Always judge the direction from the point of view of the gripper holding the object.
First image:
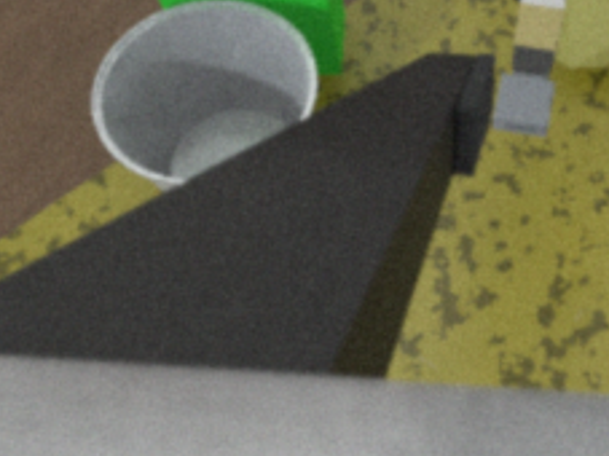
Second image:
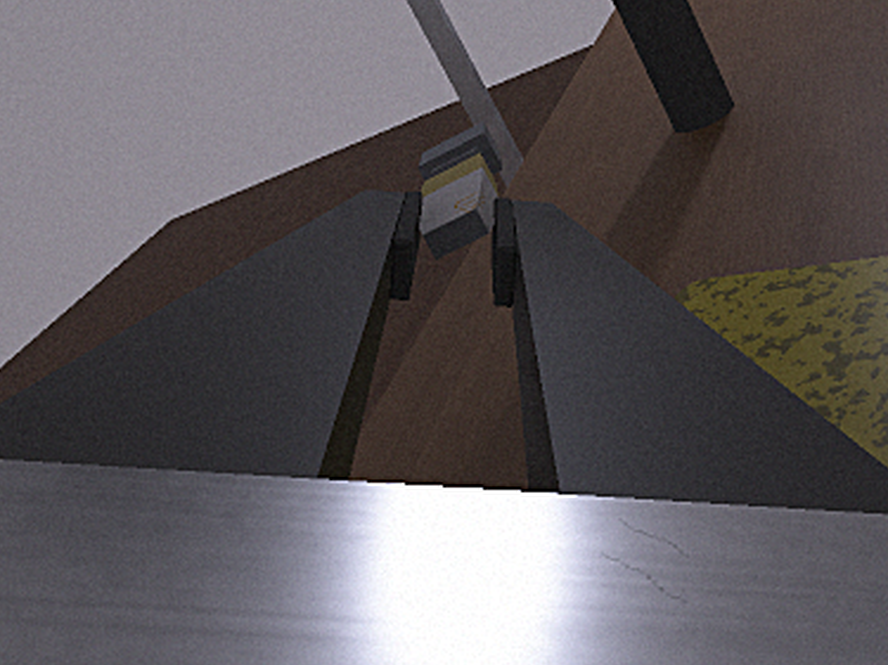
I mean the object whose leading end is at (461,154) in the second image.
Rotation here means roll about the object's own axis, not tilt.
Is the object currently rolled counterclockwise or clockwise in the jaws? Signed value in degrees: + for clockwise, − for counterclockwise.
-32
